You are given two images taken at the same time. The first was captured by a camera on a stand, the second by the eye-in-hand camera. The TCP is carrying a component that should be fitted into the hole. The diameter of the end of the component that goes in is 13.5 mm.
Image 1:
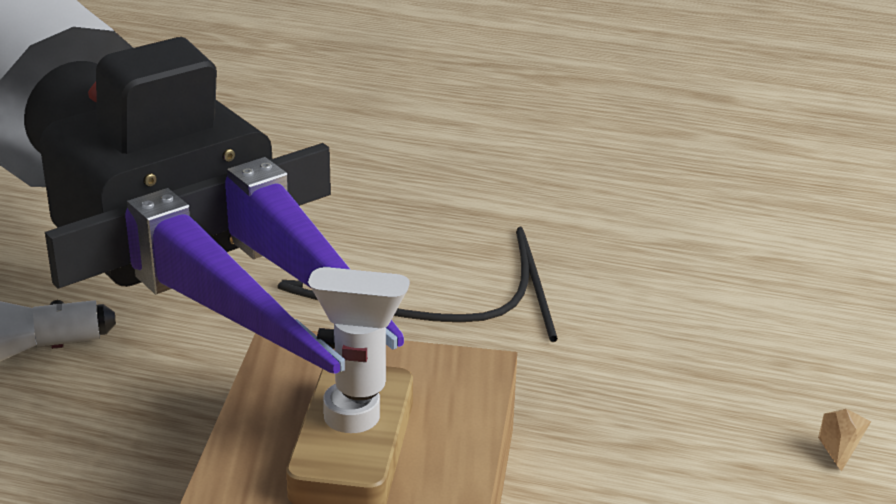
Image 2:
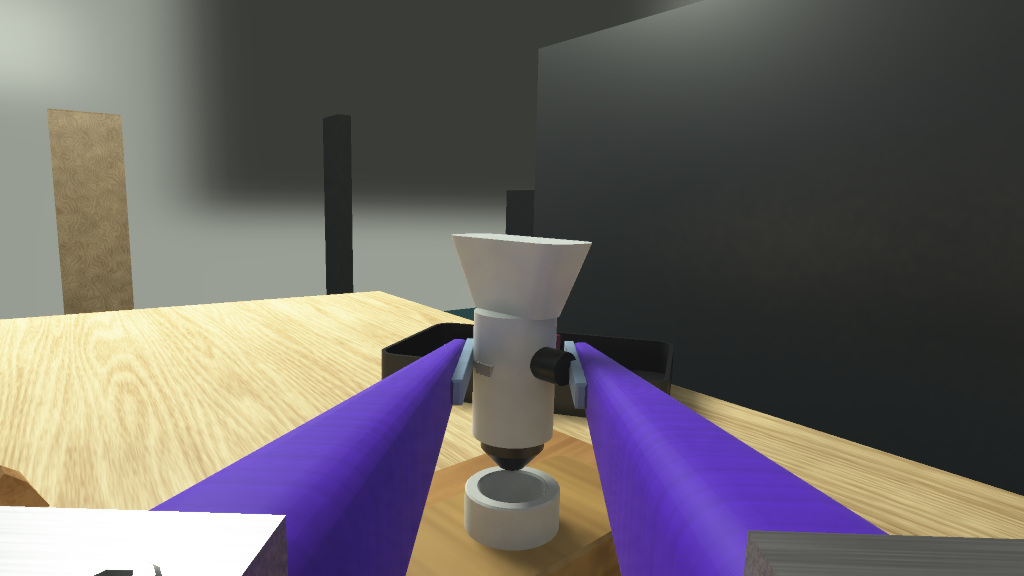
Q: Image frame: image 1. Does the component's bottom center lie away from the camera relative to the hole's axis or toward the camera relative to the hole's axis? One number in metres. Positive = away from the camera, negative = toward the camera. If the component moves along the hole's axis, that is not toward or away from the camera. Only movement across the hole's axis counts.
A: -0.0041

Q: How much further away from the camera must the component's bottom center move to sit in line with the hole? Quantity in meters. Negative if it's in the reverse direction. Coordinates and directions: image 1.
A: 0.0041

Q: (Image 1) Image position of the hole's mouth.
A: [351, 396]

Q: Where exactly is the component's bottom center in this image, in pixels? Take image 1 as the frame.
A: [360, 398]

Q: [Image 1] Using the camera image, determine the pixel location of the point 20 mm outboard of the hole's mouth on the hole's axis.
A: [350, 350]

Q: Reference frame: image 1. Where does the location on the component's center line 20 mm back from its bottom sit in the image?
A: [359, 352]

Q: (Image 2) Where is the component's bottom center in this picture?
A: [511, 465]

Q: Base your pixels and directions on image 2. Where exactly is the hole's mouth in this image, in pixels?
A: [512, 485]

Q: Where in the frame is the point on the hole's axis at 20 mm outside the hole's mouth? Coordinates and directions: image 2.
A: [514, 392]

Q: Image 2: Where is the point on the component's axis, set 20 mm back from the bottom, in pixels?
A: [514, 375]

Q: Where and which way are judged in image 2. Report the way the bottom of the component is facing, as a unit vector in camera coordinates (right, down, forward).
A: [-0.02, 0.99, 0.14]

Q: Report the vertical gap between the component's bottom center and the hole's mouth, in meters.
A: 0.0020

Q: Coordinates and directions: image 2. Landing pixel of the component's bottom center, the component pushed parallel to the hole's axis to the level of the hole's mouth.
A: [511, 474]

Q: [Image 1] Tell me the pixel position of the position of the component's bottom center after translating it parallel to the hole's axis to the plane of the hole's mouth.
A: [360, 403]

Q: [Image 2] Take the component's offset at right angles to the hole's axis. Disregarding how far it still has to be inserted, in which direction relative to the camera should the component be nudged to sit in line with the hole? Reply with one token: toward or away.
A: toward
